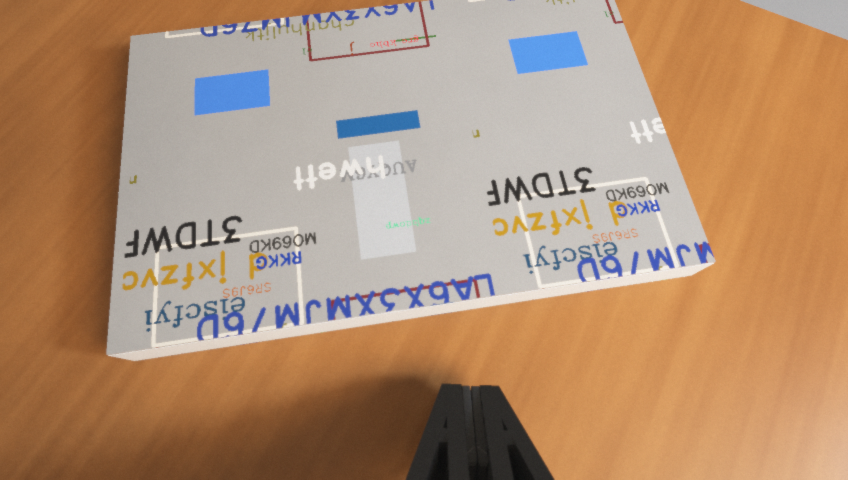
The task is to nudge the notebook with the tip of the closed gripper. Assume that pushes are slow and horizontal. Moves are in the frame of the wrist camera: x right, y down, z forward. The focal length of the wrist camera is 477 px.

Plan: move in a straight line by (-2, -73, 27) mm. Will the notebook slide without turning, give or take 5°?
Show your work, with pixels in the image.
The push goes from (468, 406) to (452, 117).
In the image, it goes mostly up.
The center of mass is at (396, 150).
The push's line passes right of the center of mass.
Pushing up, right of the center of mass, turns it counterclockwise.
Answer: No

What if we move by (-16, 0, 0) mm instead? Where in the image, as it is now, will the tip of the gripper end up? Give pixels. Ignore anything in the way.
(400, 406)
